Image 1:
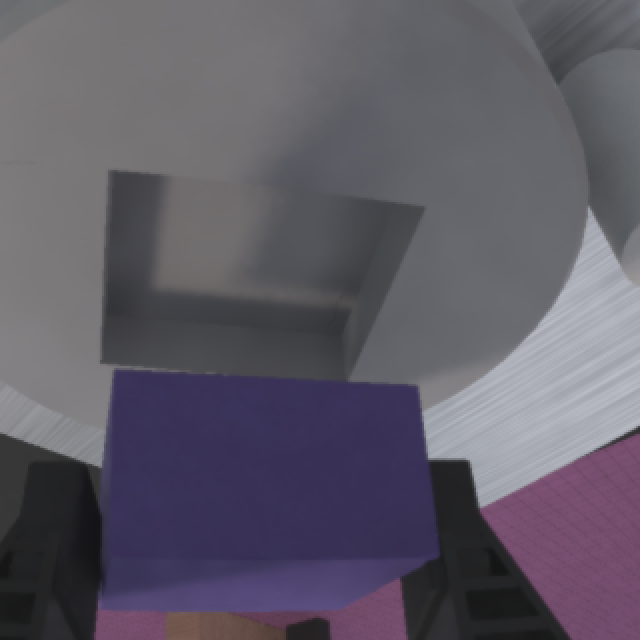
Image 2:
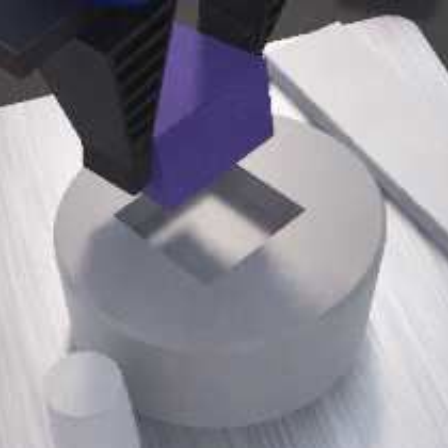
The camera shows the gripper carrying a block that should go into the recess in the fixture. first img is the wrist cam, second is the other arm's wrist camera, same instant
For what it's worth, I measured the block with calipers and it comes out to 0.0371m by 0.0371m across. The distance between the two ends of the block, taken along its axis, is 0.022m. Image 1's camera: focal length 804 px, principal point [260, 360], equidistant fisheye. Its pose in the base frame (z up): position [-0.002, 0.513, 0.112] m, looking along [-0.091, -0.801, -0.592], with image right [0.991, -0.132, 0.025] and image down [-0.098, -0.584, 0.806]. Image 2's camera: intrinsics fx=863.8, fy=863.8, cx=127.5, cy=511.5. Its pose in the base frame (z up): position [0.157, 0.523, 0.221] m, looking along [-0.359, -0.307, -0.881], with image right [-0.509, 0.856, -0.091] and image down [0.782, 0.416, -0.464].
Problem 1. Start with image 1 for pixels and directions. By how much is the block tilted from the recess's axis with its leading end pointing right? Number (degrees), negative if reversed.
-1
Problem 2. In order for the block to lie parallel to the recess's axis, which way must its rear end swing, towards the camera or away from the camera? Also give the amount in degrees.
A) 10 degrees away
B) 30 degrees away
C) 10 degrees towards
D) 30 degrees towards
C
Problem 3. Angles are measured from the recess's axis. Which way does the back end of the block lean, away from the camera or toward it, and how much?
Away from the camera, 10 degrees.
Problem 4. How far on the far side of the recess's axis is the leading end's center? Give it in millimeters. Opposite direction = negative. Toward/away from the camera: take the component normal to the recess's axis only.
10
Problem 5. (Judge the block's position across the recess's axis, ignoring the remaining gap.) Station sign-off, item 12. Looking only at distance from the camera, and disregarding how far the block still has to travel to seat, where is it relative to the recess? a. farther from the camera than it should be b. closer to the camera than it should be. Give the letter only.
a
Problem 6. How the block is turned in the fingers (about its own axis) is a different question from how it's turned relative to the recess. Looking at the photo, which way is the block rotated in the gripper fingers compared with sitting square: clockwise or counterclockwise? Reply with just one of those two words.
clockwise
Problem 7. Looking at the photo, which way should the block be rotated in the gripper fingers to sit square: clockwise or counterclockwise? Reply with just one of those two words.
counterclockwise
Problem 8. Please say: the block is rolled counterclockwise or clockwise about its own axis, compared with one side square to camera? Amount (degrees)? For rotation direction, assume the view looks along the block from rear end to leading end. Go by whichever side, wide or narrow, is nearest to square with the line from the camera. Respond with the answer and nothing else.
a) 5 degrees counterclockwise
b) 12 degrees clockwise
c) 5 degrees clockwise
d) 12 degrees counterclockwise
b
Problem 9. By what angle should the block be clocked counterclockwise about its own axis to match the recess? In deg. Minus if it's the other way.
2
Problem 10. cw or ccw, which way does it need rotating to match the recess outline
ccw
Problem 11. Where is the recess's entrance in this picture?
[245, 292]
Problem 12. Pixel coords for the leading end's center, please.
[241, 433]
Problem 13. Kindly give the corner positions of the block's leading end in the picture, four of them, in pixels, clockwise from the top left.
[113, 367], [418, 384], [330, 478], [101, 471]
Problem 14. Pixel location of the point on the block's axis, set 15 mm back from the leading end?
[245, 539]
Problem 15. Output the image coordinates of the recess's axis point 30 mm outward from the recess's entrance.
[249, 485]
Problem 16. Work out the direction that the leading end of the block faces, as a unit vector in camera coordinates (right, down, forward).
[-0.05, -0.89, 0.45]
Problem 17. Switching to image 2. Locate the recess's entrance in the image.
[208, 212]
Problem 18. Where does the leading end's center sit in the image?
[179, 149]
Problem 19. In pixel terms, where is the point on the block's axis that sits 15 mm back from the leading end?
[169, 100]
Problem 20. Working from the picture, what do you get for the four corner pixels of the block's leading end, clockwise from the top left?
[89, 162], [186, 93], [274, 136], [171, 212]
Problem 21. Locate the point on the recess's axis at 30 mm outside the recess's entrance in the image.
[207, 123]
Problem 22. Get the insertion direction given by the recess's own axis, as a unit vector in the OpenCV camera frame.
[0.09, 0.46, 0.88]
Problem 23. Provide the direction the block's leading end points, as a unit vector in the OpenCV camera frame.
[0.23, 0.53, 0.81]
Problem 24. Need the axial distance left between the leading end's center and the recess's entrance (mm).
17
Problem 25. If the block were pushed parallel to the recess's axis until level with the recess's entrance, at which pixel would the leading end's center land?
[181, 196]
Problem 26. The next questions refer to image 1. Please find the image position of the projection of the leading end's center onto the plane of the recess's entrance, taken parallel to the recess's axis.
[240, 338]
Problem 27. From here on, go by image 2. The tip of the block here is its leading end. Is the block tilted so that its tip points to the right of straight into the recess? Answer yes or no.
yes
